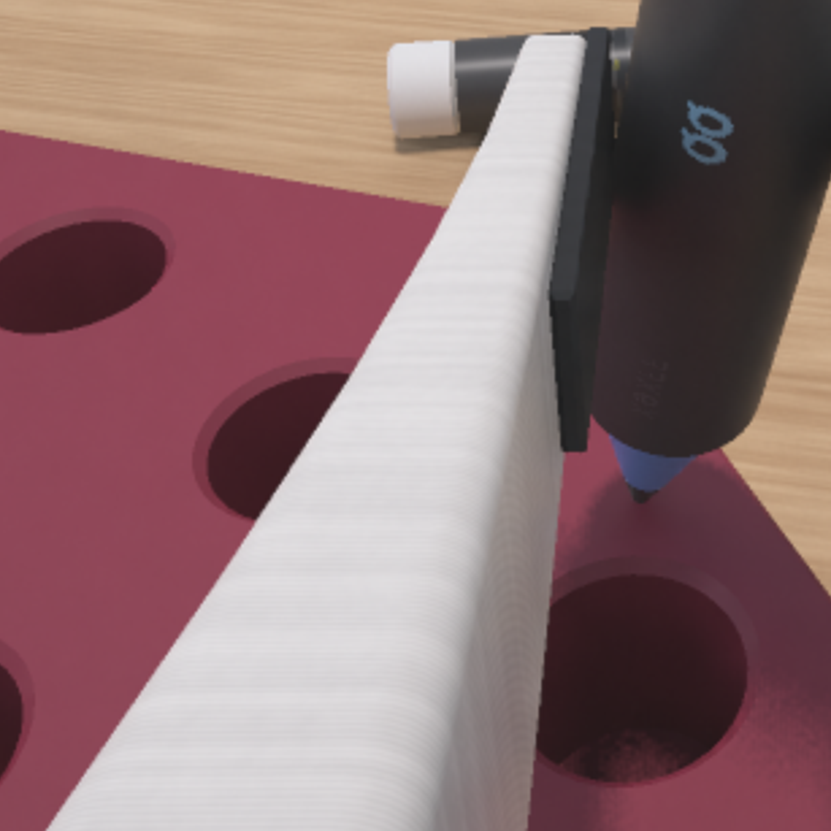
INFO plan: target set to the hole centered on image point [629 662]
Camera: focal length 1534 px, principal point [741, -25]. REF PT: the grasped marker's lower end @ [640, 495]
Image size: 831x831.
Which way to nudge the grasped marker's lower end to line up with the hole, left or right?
left

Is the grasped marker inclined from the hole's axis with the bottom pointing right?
no

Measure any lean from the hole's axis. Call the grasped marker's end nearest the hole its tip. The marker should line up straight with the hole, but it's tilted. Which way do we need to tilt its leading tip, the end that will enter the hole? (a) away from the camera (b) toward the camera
b

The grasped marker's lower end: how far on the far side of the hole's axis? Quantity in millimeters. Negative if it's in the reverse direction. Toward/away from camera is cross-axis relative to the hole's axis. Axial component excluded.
18.2

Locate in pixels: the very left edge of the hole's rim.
[510, 674]

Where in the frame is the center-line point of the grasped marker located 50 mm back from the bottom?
[725, 149]

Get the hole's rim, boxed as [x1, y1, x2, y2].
[511, 565, 747, 773]

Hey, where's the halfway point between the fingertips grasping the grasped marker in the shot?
[731, 96]

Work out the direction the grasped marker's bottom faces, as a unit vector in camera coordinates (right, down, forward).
[-0.17, 0.75, 0.64]

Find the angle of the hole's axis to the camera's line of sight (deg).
37°

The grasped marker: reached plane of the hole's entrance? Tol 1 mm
yes

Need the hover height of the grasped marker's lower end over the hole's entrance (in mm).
0.4 mm

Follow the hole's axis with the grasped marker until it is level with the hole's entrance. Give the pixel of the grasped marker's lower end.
[640, 498]
